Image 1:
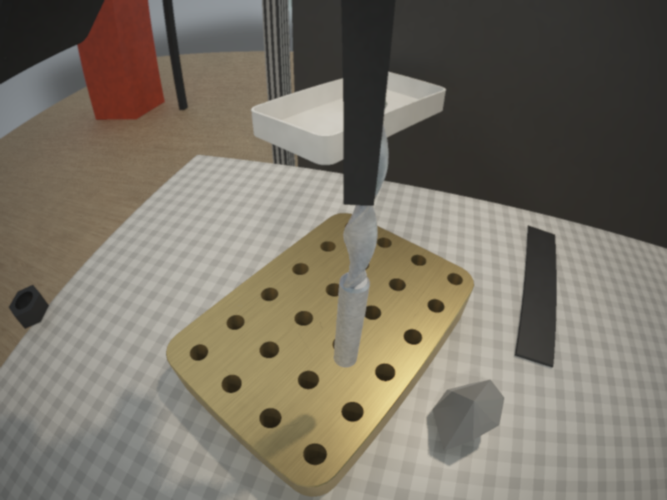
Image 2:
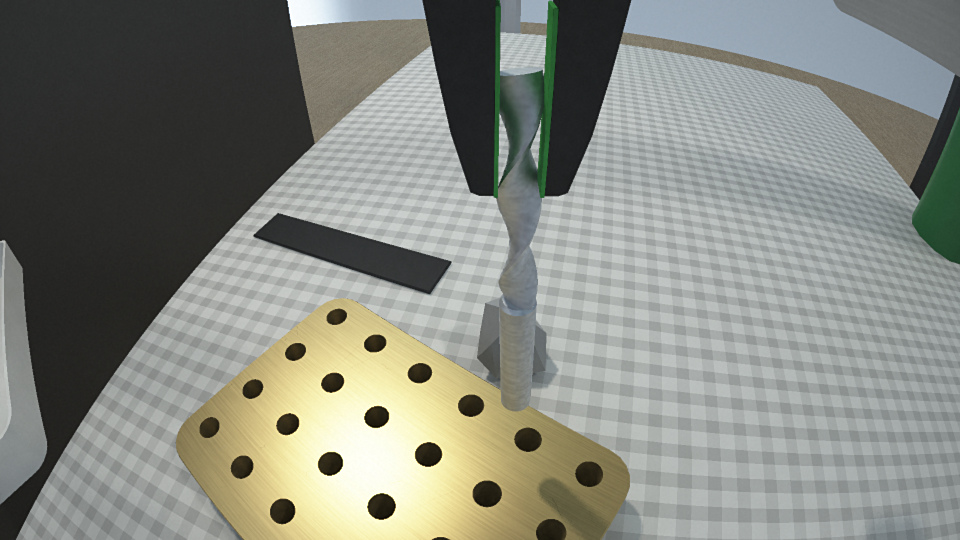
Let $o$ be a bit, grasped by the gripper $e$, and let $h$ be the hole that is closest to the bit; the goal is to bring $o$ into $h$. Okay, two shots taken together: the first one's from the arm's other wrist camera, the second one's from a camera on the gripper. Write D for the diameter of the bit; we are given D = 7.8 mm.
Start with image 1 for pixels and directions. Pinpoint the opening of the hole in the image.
[352, 411]
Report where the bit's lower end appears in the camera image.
[345, 358]
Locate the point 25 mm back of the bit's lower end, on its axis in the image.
[351, 311]
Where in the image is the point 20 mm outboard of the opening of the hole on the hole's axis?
[355, 391]
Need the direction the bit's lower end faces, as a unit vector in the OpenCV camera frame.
[-0.04, 0.75, 0.66]
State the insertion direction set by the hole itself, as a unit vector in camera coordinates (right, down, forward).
[-0.01, 0.73, 0.68]
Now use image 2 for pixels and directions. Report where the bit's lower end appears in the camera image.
[515, 400]
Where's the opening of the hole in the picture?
[528, 439]
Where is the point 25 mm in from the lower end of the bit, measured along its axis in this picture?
[517, 340]
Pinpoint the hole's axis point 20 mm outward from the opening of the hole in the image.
[532, 410]
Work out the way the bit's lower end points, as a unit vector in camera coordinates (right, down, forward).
[0.04, 0.76, 0.65]
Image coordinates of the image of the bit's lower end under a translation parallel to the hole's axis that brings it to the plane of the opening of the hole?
[511, 451]
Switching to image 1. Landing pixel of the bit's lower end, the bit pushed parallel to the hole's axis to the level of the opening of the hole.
[342, 398]
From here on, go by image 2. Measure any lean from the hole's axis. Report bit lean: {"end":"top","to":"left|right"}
{"end":"top","to":"left"}
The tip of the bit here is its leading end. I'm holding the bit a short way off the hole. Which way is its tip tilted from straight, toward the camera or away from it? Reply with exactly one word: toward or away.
toward
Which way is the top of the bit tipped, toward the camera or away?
away
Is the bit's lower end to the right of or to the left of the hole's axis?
left
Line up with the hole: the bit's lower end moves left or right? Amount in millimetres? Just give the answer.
5.0 mm right
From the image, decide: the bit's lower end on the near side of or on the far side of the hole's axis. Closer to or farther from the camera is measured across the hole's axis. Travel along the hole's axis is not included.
near side
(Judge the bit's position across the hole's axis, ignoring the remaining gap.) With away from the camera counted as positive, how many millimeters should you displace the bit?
5.2 mm
